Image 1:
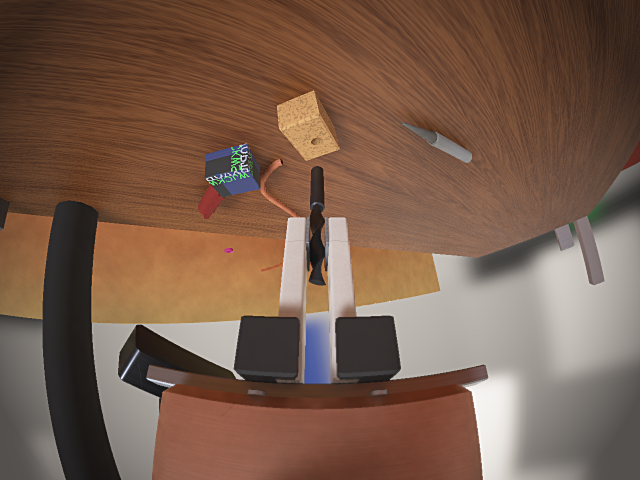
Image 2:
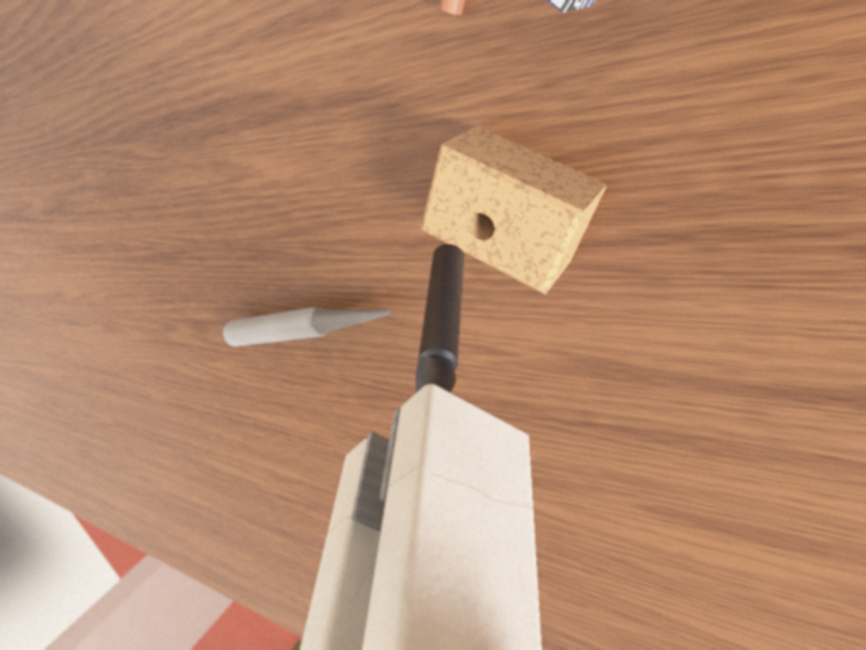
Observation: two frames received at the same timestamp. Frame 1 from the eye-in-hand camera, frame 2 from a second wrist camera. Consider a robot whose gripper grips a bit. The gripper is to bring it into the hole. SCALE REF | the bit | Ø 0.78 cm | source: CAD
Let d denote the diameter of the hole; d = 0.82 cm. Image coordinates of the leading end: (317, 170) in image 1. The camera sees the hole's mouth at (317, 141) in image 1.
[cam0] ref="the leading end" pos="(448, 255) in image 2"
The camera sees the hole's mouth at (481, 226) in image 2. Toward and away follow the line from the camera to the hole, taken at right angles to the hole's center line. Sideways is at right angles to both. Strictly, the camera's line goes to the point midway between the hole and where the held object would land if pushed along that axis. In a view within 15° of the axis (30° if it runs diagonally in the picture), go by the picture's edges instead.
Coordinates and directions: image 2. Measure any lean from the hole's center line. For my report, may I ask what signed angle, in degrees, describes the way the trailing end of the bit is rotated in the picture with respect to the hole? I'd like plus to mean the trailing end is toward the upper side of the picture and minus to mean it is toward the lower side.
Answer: -24°

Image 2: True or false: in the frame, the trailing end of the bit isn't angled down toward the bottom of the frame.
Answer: False

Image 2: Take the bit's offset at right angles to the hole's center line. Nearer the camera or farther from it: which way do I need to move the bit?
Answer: Farther from it.

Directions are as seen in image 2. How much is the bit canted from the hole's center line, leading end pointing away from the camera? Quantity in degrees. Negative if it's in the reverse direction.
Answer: 12

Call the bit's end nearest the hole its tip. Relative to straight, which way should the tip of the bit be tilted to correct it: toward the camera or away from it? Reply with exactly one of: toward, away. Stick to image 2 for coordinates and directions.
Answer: toward

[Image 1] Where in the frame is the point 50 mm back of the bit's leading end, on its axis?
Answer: (317, 226)

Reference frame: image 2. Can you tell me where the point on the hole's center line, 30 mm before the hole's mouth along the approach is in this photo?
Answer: (427, 272)

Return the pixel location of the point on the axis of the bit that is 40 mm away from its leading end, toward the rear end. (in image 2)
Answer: (436, 378)

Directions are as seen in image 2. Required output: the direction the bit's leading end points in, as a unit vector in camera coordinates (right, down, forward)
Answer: [0.08, -0.67, 0.74]

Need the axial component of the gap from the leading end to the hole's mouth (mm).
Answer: 23.8 mm

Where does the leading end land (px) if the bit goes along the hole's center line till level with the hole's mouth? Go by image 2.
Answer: (490, 220)

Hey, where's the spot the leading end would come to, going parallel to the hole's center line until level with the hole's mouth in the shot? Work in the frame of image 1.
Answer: (312, 141)

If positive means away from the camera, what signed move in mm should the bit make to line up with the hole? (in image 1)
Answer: +1.0 mm
